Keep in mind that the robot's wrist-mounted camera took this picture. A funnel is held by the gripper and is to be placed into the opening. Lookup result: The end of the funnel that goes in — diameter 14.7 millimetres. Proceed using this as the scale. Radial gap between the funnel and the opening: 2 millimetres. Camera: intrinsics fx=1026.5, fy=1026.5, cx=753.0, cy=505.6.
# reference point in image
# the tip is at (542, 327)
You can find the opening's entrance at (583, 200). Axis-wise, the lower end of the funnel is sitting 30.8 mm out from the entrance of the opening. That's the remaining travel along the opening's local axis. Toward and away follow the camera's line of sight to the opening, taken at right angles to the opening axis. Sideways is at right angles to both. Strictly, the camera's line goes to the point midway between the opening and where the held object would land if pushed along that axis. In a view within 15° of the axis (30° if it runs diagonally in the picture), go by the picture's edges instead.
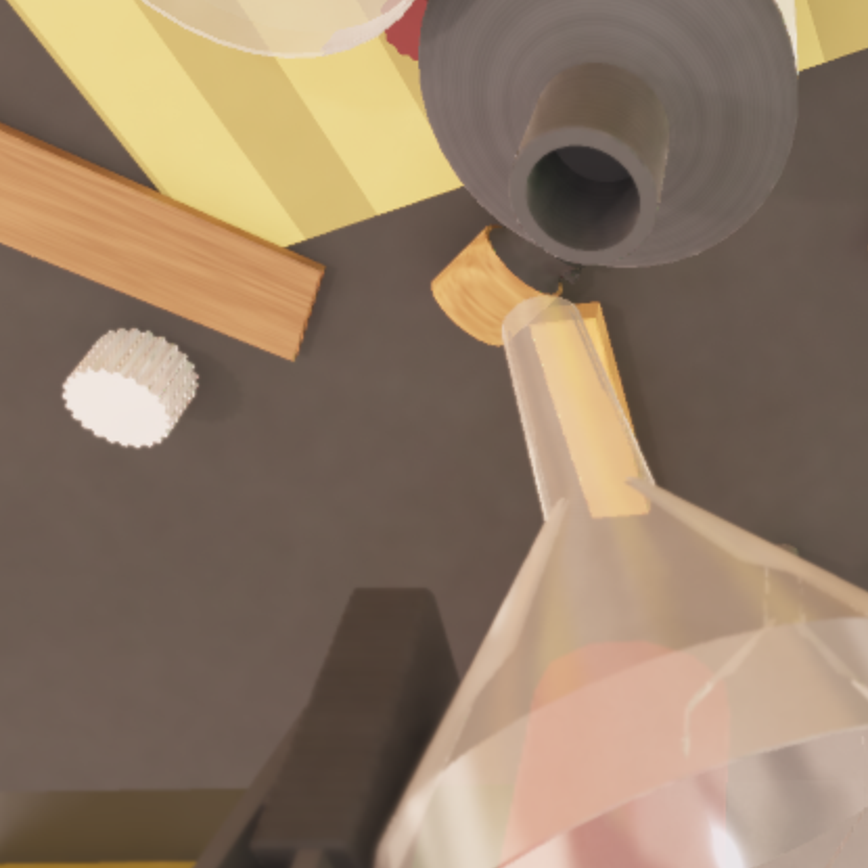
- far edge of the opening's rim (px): (569, 247)
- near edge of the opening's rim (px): (597, 149)
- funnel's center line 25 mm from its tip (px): (583, 452)
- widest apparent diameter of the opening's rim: 118 px
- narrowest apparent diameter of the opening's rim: 101 px
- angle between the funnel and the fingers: 23 degrees
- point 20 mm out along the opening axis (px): (565, 264)
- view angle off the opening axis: 29 degrees
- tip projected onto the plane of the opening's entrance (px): (571, 222)
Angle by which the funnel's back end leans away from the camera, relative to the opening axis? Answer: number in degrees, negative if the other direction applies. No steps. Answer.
1
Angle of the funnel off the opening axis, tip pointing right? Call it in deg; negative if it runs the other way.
-22
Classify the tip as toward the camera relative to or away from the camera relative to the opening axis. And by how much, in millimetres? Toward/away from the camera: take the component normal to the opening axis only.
5 mm away
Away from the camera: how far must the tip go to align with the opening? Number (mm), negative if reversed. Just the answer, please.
-5
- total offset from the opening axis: 5 mm
